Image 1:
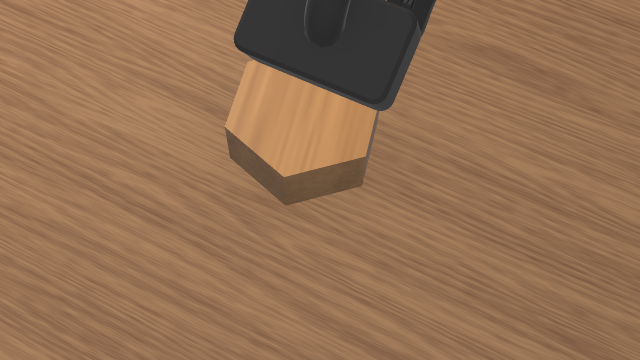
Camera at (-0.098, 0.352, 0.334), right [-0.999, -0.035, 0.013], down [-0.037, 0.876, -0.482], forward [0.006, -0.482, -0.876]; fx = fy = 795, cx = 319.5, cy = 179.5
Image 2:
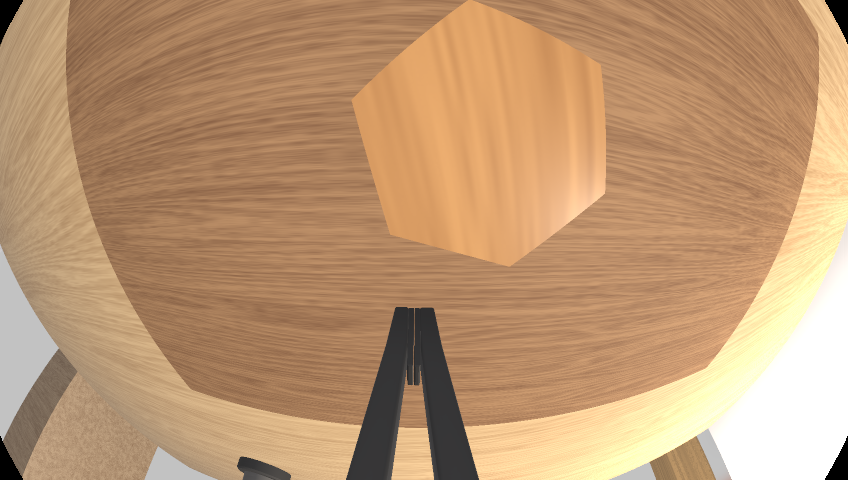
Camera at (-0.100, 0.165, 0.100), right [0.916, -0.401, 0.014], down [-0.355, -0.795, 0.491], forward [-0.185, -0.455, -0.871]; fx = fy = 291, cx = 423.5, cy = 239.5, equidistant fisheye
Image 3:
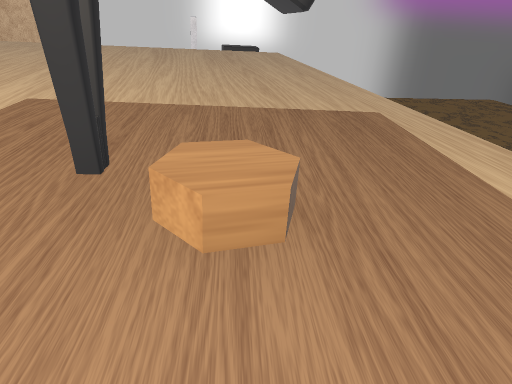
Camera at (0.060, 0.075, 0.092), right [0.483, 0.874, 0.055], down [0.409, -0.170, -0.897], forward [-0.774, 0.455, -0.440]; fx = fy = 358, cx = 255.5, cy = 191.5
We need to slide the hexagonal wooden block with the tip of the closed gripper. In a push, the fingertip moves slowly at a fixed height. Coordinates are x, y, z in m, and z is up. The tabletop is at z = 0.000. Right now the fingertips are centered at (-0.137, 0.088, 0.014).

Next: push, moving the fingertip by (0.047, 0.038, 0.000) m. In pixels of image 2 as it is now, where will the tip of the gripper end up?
(498, 194)

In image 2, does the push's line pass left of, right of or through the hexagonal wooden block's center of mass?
Right of it

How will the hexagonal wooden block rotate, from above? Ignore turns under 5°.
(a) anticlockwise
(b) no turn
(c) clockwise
a
